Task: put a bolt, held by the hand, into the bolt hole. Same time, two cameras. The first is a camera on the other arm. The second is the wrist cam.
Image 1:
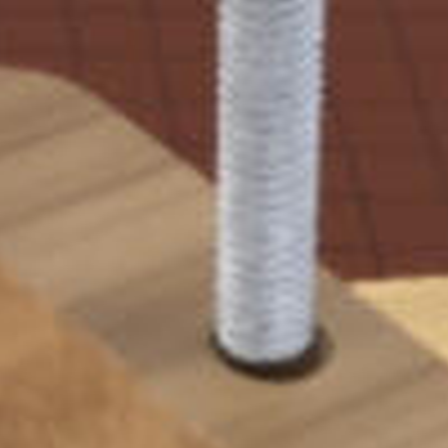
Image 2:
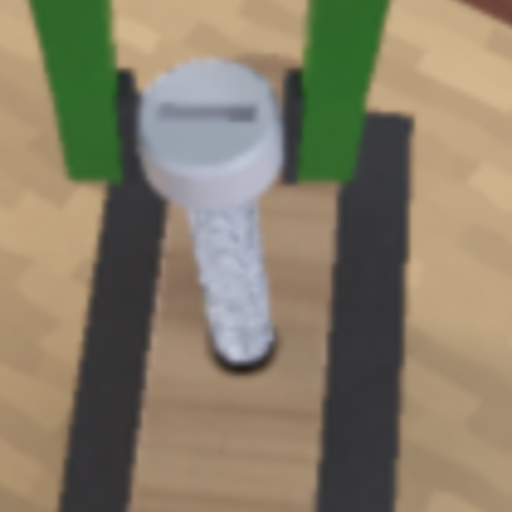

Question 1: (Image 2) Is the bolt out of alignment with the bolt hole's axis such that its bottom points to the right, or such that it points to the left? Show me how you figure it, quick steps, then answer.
Bottom at [242, 336]
50 mm back along its center line: [207, 120]
If it were straight, that would be at [253, 136]
The difference has a component of 46.4 px to the left
At about 9.7 px/mm, that's 46.4 / 9.7 = 4.8 mm
Its rear end leans asin(4.8 / 50) = 6° that way, so its bottom points to the right
Final answer: Right
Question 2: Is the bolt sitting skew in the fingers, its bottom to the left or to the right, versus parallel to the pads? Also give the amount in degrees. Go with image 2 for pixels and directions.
5° right
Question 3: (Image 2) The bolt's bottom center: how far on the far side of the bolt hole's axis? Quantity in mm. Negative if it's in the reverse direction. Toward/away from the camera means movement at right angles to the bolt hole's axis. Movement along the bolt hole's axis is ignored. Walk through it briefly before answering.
Image 2: bottom at [242, 336], bolt hole at [242, 343]
Image 1: bottom at [264, 333], bolt hole at [271, 344]
Let g be the gap along the axis, d the offset away from image 2's camera, and s the offset to the right in image 2
s ≈ 0.0 mm
In image 2 it looks 1.1 mm out along the axis: 0.41 g + 0.91 d = 1.1
In image 1 it looks 0.8 mm out along the axis: 0.8 g + 0.4 d + 0.44 s = 0.8
Solving: g = 0.5 mm, d = 1.0 mm
Final answer: 1.0
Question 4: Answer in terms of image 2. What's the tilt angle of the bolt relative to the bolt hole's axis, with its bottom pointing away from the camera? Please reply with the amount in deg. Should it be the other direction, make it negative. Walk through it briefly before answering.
If it were straight, the bolt would be seen about 24° from end-on
It's seen about 27° from end-on
Its rear end leans 27 - 24 = 3° further from the camera, so its bottom points nearer to the camera
Final answer: -3
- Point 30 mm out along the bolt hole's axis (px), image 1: [315, 32]
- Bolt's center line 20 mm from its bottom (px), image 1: [268, 135]
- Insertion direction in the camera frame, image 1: [-0.03, 0.78, 0.62]
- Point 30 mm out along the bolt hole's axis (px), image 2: [247, 238]
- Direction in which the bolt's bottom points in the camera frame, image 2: [0.10, 0.38, 0.92]
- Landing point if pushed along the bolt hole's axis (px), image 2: [242, 337]
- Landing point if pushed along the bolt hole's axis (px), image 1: [263, 338]
